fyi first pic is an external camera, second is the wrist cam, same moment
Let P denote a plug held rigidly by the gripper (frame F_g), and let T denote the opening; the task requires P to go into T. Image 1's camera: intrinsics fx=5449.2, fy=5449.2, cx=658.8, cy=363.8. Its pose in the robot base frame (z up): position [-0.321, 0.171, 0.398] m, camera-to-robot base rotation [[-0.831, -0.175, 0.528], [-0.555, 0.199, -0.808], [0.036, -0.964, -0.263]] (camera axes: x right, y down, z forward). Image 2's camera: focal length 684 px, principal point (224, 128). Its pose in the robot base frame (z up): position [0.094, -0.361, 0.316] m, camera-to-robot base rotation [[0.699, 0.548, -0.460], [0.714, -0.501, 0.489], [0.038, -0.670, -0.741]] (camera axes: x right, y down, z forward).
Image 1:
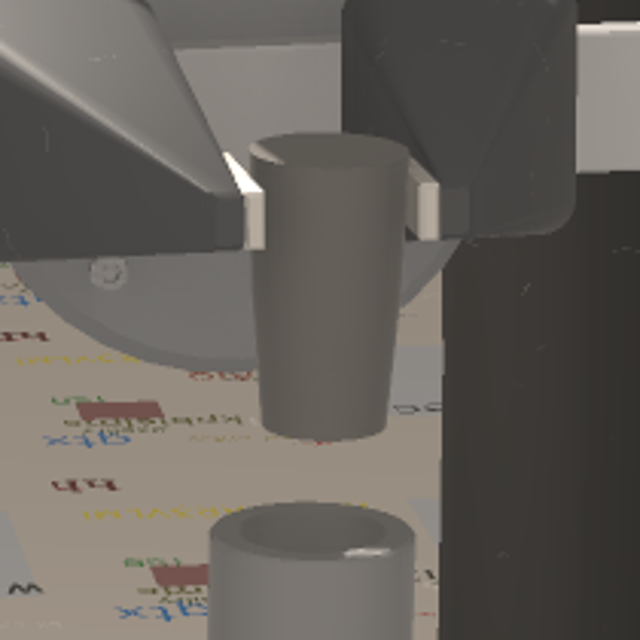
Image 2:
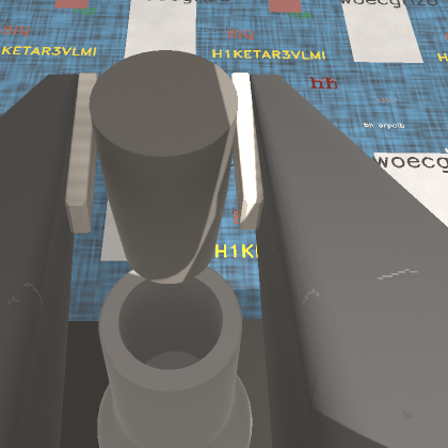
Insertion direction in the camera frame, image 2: [-0.04, 0.67, 0.74]
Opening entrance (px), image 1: (312, 530)
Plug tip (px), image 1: (323, 424)
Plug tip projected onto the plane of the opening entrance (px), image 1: (321, 544)
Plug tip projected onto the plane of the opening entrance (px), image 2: (171, 288)
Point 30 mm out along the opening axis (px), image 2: (166, 218)
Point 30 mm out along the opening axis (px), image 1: (317, 286)
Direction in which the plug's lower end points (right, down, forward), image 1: [-0.04, 0.96, 0.26]

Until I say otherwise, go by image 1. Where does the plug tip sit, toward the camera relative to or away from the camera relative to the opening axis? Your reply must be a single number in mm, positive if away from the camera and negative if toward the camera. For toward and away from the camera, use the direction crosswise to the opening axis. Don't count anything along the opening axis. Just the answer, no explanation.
-6
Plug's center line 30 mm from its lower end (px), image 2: (164, 115)
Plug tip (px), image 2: (169, 243)
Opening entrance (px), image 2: (170, 318)

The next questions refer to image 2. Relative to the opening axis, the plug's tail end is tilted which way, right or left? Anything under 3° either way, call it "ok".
ok
